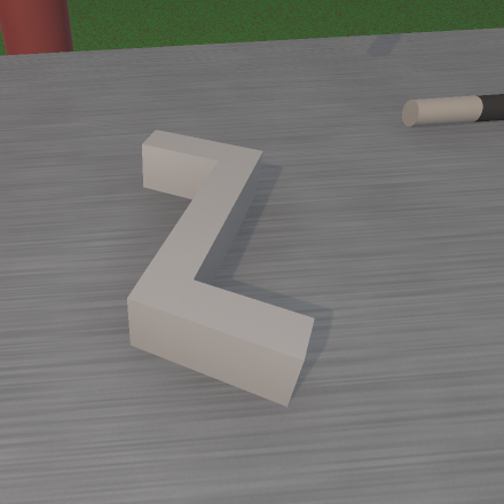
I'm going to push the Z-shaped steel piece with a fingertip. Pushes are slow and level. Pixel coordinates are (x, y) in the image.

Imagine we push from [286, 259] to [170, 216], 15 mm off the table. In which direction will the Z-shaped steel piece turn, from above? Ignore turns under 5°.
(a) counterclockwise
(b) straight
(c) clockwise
b
